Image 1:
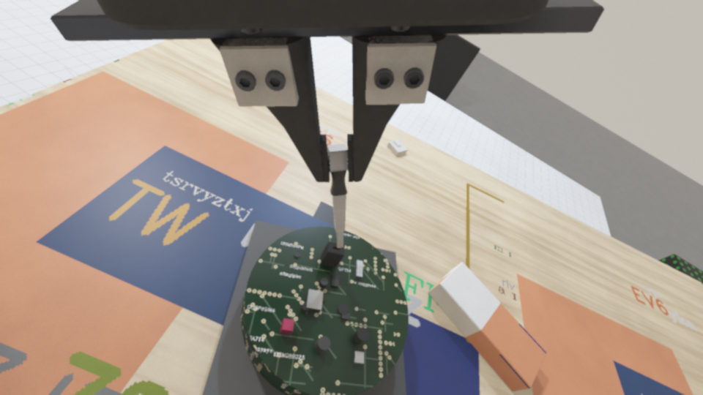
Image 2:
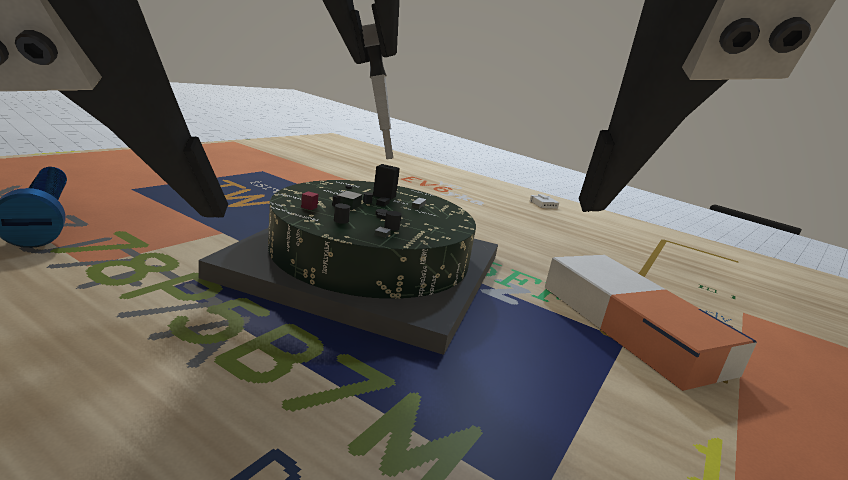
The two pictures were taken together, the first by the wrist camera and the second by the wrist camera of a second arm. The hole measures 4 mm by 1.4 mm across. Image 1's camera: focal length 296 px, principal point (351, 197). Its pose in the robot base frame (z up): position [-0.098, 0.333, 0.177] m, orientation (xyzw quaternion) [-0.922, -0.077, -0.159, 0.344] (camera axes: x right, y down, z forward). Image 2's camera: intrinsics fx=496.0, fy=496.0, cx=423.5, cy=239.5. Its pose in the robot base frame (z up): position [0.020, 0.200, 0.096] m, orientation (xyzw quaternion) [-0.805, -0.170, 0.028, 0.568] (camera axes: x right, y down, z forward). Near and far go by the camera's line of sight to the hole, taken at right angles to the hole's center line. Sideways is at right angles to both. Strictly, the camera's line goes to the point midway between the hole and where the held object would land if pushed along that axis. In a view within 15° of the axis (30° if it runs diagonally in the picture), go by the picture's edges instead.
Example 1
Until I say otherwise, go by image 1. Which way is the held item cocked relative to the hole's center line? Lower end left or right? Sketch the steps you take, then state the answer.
Lower end at (340, 247)
50 mm back along its center line: (338, 169)
If it were straight, that would be at (379, 187)
The difference has a component of 44.9 px left
At about 2.39 px/mm, that's 44.9 / 2.39 = 18.8 mm
Its back end leans asin(18.8 / 50) = 22° that way, so its lower end points right
Final answer: Right
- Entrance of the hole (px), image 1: (336, 248)
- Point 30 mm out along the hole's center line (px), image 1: (356, 217)
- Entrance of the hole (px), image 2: (388, 166)
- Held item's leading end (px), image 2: (389, 158)
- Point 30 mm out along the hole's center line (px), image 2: (396, 101)
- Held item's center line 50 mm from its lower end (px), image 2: (374, 49)
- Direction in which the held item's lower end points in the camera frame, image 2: [0.13, 0.99, 0.10]
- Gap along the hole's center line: 4.1 mm
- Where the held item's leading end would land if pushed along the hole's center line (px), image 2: (388, 167)
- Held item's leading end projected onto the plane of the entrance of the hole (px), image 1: (337, 250)

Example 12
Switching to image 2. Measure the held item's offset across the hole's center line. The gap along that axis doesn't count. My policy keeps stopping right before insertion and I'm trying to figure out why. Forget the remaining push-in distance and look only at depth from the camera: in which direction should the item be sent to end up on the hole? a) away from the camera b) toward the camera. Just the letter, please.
a
